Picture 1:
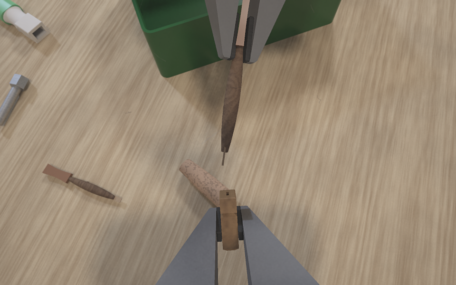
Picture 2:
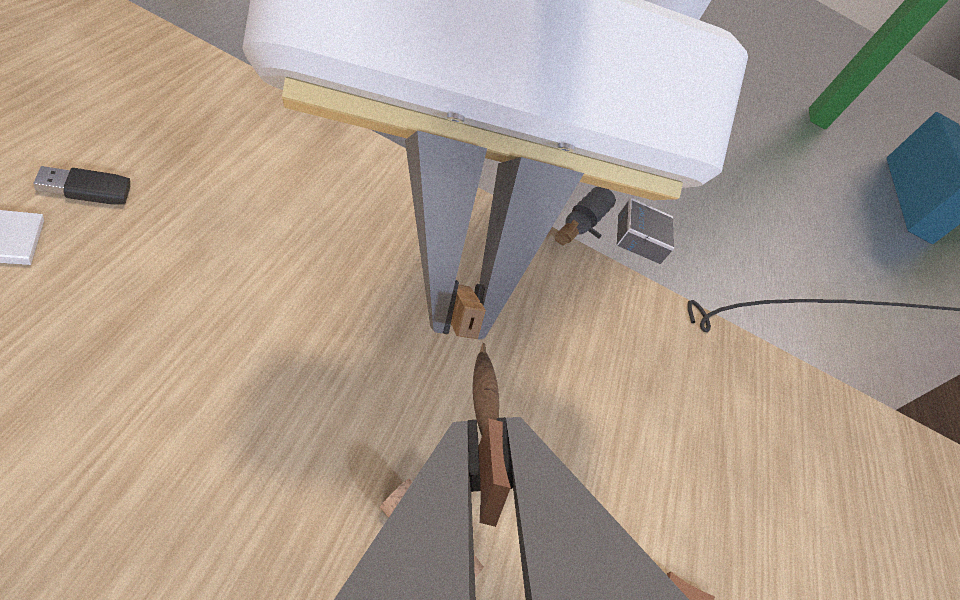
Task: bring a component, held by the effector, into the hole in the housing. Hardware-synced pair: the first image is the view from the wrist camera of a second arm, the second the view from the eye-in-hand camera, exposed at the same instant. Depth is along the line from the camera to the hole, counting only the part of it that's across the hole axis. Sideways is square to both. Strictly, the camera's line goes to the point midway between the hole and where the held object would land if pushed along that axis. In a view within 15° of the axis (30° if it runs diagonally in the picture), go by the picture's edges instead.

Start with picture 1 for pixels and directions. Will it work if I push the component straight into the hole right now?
No. Tilt the component's tail end 11° left, pivoting on its leading end. Roll it 3° counterclockwise, as seen from its tail end. Shift the component 1.2 mm right and 2.7 mm toward the camera. Then guide it straight in.
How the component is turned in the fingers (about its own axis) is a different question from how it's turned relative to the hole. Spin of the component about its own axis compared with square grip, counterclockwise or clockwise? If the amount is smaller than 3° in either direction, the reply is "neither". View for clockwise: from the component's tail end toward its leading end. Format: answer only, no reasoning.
Clockwise
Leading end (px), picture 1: (222,164)
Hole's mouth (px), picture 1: (227,193)
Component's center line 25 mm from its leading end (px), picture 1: (231,104)
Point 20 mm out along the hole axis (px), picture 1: (224,146)
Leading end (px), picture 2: (482,348)
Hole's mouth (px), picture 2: (471,323)
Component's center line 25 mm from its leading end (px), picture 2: (485,388)
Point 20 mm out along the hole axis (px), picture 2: (487,351)
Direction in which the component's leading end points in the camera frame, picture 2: [-0.03, -0.31, 0.95]
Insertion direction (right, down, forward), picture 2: [-0.22, -0.34, 0.91]
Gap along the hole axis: 11.8 mm
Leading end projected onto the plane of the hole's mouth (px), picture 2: (473,332)
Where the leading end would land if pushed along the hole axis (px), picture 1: (224,191)
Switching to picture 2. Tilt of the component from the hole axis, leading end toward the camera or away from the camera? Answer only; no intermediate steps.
Away
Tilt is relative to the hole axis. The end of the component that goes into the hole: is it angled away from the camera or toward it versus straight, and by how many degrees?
Away from the camera, 7°
